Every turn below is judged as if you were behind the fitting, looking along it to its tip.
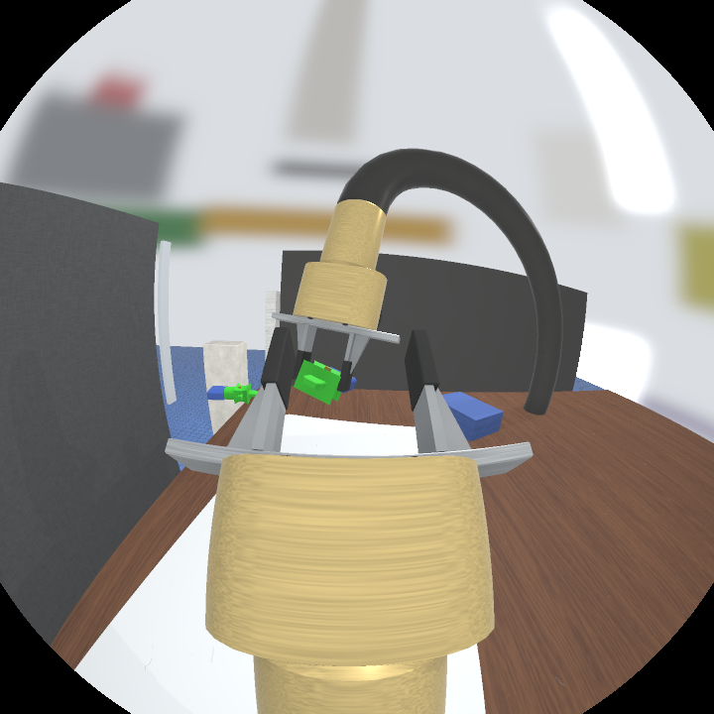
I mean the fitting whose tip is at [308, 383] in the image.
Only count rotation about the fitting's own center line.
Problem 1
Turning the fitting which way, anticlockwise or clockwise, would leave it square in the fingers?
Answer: clockwise
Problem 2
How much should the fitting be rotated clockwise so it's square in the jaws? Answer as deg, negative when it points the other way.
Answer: 11
